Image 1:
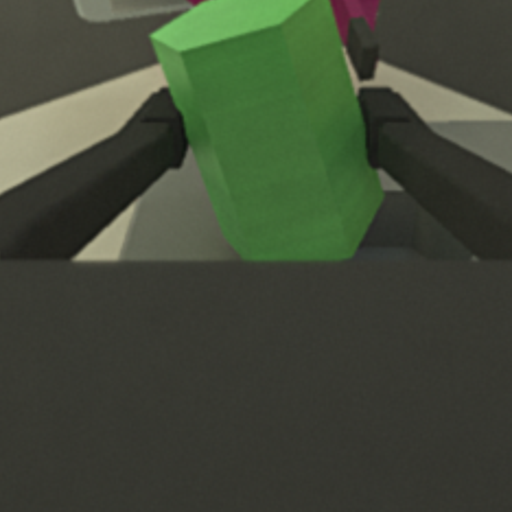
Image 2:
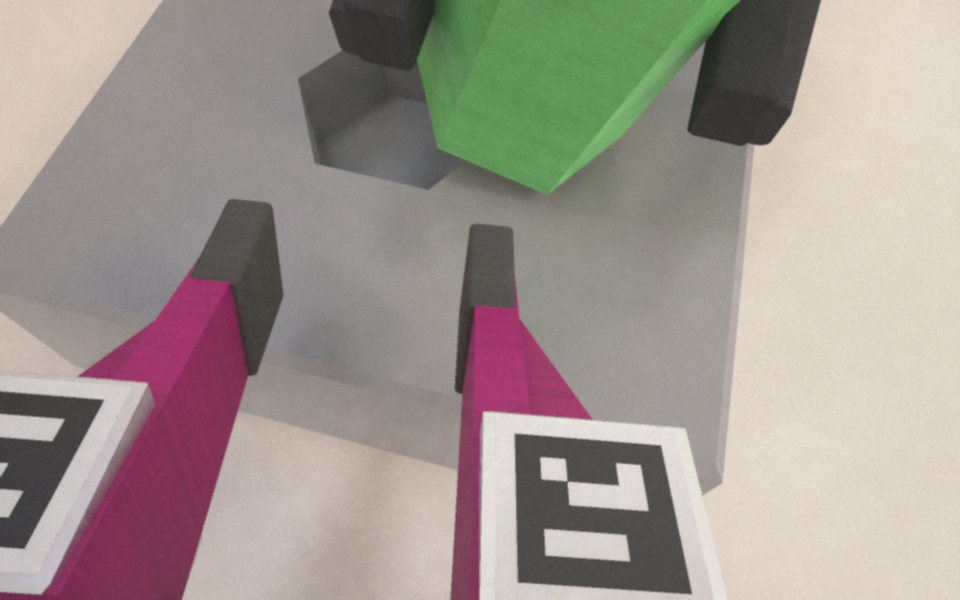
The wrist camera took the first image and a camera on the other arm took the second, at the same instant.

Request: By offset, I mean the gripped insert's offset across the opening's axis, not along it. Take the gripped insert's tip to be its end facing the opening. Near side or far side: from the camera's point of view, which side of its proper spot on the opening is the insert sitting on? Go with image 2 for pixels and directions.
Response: Near side
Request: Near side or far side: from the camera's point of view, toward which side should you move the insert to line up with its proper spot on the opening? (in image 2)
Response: Far side
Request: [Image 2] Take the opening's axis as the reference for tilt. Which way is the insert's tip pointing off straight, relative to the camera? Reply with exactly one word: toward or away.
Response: away
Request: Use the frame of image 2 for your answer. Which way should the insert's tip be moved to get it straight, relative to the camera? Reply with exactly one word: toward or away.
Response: toward
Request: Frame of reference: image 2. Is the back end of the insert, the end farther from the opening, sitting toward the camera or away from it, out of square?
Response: Toward the camera
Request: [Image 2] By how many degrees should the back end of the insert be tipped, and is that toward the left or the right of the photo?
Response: 15°, toward the left.
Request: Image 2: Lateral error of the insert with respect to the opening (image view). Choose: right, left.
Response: Right
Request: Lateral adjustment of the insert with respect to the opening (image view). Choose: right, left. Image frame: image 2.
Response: Left
